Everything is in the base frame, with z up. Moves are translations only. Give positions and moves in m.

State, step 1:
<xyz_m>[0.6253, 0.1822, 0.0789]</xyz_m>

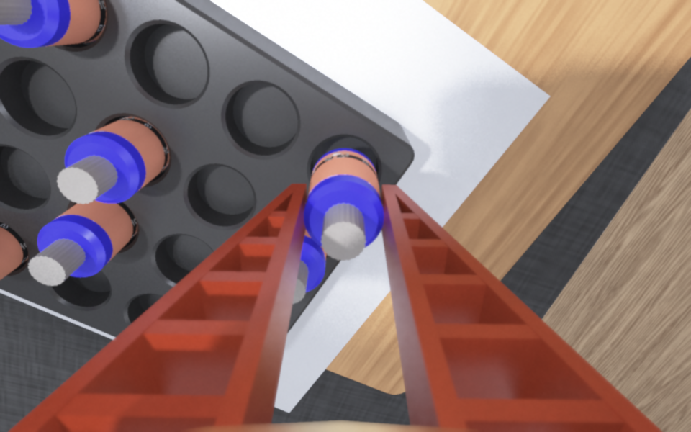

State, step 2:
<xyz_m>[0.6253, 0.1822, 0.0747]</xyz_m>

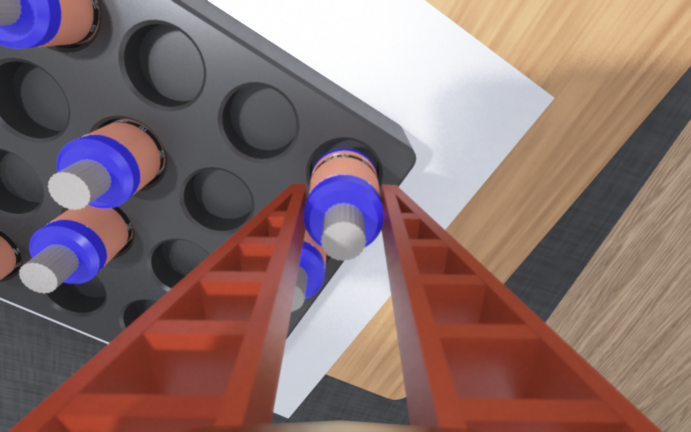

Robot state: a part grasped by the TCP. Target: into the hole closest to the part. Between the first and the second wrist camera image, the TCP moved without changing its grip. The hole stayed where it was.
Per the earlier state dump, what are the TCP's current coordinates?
[0.6253, 0.1822, 0.0747]

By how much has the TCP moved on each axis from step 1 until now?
[0.0000, 0.0000, -0.0042]

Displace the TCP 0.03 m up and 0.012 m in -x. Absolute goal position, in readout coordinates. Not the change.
[0.6133, 0.1822, 0.1047]
